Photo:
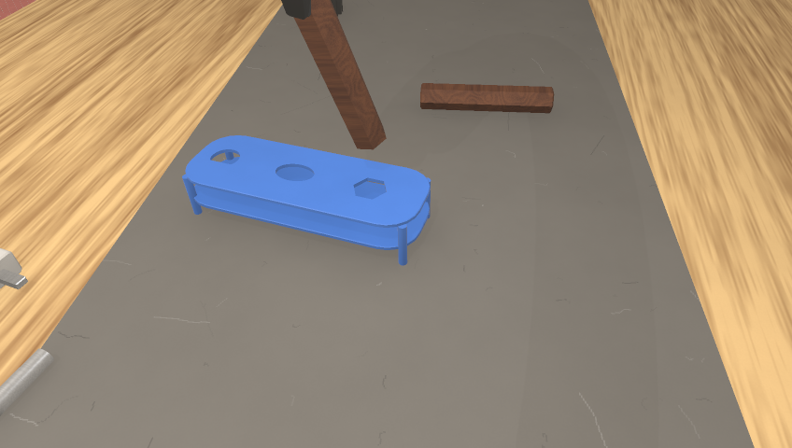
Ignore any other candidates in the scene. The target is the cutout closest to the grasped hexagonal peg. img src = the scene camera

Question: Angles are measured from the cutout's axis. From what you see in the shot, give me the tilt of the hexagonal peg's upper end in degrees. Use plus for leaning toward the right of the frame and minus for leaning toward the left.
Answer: -15.7°
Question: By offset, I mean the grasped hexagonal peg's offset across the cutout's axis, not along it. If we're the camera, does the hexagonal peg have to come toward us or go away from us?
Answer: toward us
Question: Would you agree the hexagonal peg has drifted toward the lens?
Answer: No
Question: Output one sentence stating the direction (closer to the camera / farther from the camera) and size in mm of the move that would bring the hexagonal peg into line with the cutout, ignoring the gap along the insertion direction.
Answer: Move it 14.8 mm closer to the camera.
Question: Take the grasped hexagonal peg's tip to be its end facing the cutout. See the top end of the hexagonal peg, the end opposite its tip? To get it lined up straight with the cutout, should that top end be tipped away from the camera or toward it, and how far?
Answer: Away from the camera, 9.7 degrees.
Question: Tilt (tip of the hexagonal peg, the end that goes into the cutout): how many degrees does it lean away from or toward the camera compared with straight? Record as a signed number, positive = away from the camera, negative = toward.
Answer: 9.7°
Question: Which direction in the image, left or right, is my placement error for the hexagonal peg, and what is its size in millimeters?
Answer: Right, 2.3 mm
